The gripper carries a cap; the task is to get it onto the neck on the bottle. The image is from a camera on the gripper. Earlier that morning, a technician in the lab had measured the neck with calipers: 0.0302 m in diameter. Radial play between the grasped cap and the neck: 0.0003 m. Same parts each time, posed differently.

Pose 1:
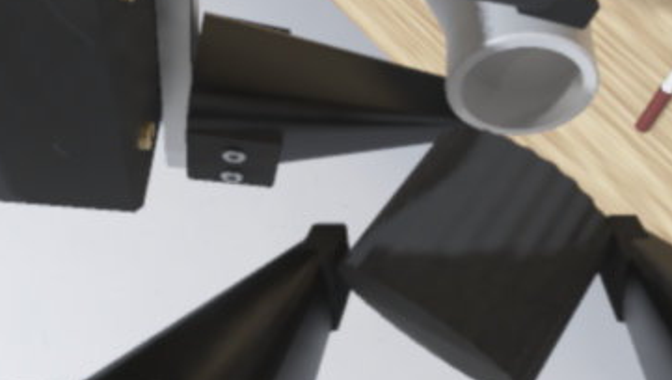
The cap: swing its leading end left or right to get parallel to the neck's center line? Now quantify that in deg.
35° left
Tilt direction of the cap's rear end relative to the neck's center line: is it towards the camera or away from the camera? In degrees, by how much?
0°
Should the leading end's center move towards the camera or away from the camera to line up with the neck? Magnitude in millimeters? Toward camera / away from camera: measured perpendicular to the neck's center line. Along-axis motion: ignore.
0.5 mm away
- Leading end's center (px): (520, 198)
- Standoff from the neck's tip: 24.3 mm

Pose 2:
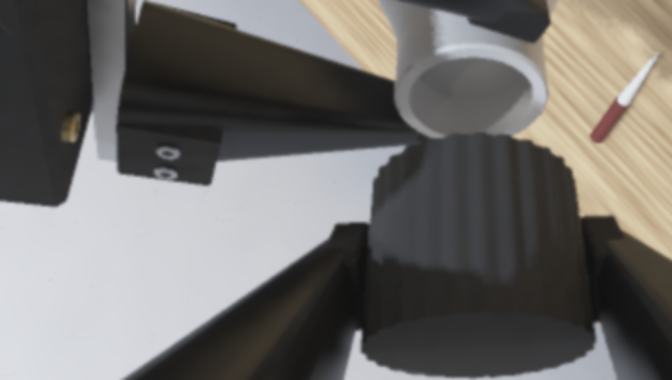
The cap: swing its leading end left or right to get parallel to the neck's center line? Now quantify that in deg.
0°
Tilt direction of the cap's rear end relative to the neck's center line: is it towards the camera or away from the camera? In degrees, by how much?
0°
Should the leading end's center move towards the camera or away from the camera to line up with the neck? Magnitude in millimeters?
0.2 mm away
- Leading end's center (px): (474, 192)
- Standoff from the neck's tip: 20.7 mm

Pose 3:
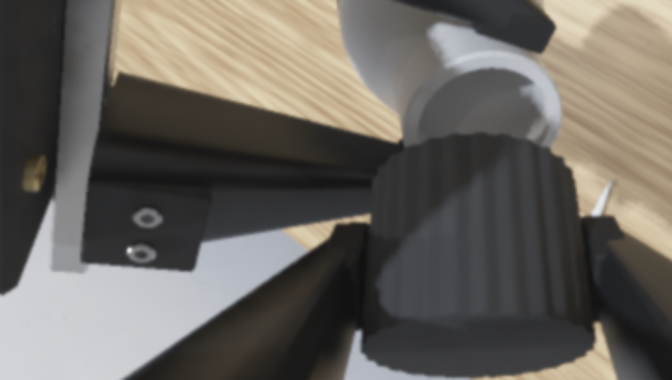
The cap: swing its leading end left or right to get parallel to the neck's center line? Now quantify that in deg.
14° left
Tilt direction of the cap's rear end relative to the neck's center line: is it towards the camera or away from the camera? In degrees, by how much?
17° away
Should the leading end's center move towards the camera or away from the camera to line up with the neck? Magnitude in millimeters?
5.4 mm towards
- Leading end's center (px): (474, 192)
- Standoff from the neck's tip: 9.6 mm

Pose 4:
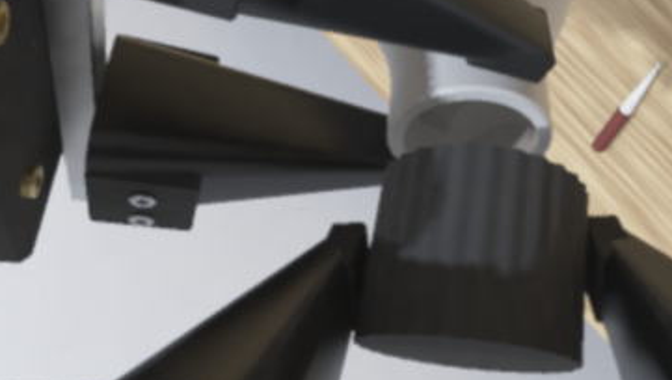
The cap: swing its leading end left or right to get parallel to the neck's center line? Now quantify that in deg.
8° left
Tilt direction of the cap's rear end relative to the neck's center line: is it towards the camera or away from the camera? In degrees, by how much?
7° away
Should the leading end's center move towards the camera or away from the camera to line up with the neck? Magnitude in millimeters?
0.9 mm towards
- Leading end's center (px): (485, 191)
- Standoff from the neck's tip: 9.8 mm

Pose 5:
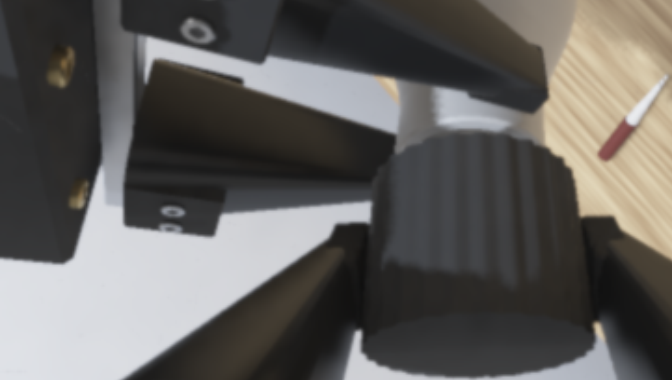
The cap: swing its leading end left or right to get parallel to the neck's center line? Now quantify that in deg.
2° right
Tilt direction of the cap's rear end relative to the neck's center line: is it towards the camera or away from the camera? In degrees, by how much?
0°
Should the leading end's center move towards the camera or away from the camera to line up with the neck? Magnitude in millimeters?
8.3 mm away
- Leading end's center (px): (474, 192)
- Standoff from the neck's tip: 11.0 mm
